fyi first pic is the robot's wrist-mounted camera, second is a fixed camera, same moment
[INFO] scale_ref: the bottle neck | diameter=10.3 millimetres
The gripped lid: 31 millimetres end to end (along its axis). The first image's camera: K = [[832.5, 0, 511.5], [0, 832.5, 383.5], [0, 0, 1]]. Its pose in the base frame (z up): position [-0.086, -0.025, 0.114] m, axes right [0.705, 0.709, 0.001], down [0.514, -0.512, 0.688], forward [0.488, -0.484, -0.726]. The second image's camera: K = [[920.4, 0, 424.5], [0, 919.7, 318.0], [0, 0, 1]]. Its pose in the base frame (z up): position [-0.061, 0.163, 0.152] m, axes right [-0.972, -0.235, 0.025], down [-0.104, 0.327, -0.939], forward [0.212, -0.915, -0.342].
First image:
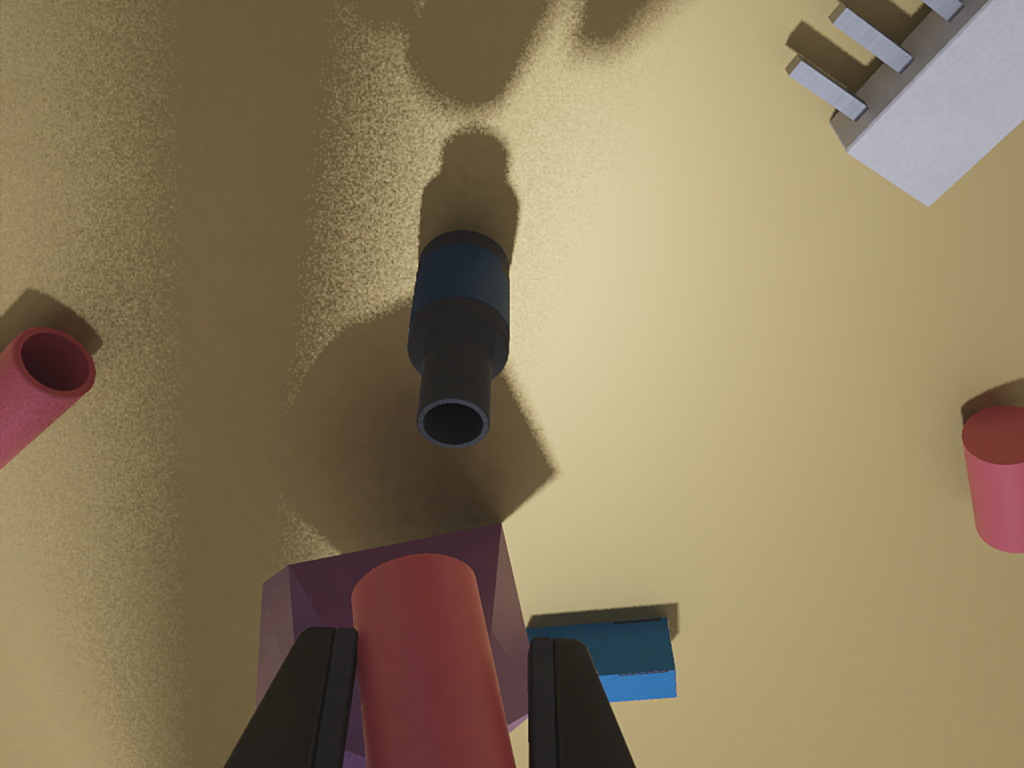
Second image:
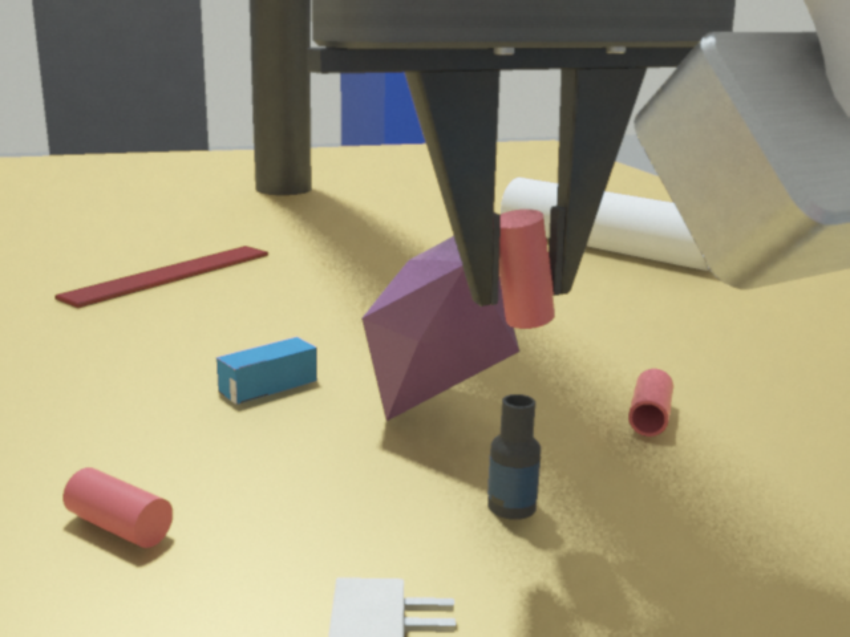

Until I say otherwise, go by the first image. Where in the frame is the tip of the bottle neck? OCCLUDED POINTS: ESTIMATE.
(453,424)
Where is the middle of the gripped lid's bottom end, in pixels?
(414,589)
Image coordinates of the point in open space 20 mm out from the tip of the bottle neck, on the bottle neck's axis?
(444,543)
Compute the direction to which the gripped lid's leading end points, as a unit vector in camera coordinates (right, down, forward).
[-0.21, -0.69, 0.70]
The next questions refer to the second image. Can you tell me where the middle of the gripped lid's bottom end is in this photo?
(530,318)
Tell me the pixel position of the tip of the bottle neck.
(519,400)
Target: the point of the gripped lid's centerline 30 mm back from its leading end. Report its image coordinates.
(518,223)
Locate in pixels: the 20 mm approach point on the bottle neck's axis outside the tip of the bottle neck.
(523,338)
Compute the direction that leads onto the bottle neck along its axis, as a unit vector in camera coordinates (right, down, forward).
[-0.03, 0.94, 0.34]
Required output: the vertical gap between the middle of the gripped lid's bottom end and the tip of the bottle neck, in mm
25.5 mm
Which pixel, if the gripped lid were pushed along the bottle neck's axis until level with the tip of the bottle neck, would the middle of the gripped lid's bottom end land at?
(525,397)
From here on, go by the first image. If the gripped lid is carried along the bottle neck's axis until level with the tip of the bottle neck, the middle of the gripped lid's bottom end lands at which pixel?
(429,430)
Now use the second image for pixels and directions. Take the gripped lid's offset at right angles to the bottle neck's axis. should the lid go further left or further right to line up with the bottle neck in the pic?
further left
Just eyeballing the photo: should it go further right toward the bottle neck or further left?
It should go further left.
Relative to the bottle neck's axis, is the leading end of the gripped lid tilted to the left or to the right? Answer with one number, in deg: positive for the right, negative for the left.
10
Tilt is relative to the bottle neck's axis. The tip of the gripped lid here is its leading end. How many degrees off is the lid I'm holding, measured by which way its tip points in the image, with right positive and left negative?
10°
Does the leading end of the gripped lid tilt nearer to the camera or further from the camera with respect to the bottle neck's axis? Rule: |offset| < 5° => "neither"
further
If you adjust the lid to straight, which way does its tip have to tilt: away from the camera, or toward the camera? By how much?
Toward the camera, 7 degrees
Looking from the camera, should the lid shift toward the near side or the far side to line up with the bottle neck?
Near side
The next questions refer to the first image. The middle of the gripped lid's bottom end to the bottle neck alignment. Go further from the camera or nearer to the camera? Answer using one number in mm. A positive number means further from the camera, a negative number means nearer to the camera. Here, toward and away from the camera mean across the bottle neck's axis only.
-1.6
